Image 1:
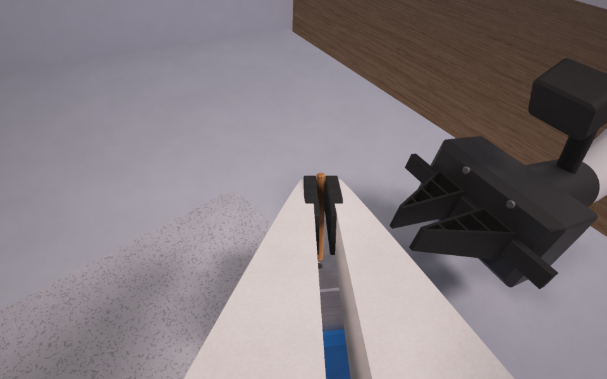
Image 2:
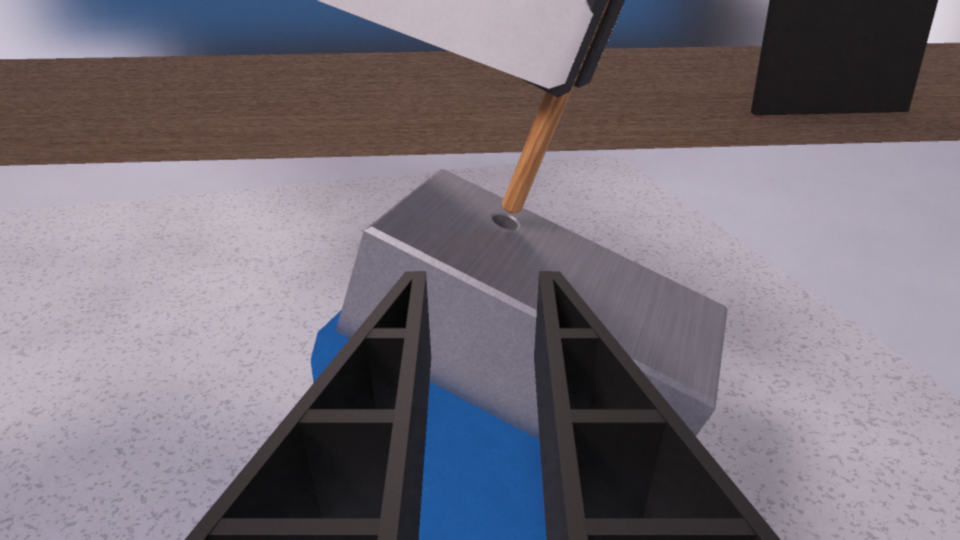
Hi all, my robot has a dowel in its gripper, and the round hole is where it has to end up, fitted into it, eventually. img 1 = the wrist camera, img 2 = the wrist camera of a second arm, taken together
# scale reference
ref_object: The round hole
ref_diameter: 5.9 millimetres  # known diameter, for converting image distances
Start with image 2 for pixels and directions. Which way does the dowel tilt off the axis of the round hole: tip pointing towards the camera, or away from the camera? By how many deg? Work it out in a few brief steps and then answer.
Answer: Tip at [510, 209]
20 mm back along its center line: [545, 123]
If it were straight, that would be at [545, 123]
The difference has a component of 0.0 px away from the camera
At about 1.79 px/mm, that's 0.0 / 1.79 = 0.0 mm
Its back end leans asin(0.0 / 20) = 0° that way
Final answer: 0 degrees
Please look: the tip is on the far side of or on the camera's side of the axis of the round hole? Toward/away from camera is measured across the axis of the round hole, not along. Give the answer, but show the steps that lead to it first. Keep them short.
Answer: Image 2: tip at [510, 209], round hole at [505, 221]
Image 1: tip at [319, 259], round hole at [316, 265]
Let g be the gap along the axis, d the offset away from image 2's camera, and s the offset to the right in image 2
s ≈ 0.0 mm
In image 2 it looks 2.6 mm out along the axis: 0.88 g + 0.47 d = 2.6
In image 1 it looks 1.3 mm across the axis (right is positive): -0.94 d - 0.33 s = 1.3
Solving: g = 3.7 mm, d = -1.4 mm
Final answer: Camera's side
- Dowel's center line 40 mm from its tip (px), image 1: [320, 190]
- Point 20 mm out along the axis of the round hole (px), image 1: [317, 232]
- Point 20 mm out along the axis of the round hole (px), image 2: [539, 138]
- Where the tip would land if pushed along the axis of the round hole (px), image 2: [504, 223]
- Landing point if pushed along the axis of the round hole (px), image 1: [319, 264]
